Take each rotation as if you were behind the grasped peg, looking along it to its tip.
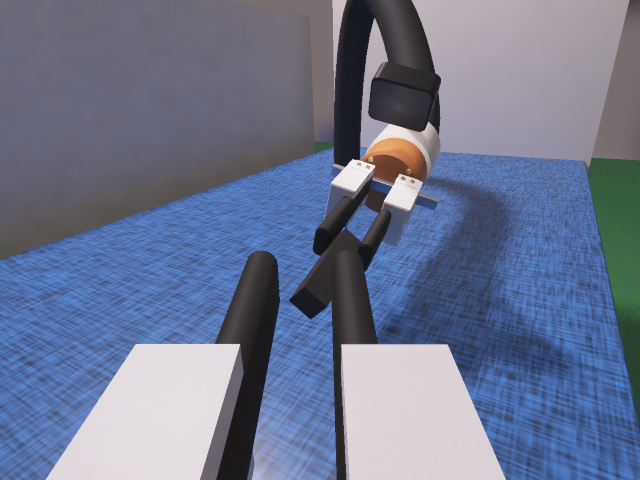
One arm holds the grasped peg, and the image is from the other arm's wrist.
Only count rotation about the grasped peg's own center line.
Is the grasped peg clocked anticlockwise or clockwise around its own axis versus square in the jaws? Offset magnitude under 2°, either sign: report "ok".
anticlockwise
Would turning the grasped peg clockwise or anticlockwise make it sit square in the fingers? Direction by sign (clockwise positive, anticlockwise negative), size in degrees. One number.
27
